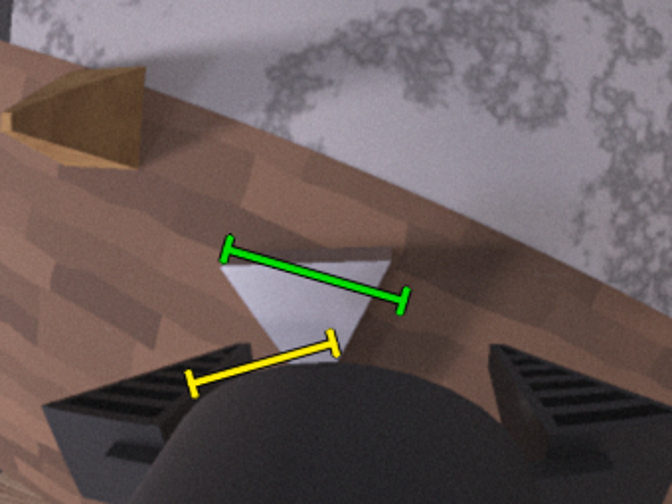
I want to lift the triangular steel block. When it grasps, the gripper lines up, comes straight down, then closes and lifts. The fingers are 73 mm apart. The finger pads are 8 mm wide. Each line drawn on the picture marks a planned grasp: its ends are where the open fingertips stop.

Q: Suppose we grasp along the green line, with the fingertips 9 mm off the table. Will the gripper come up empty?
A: No
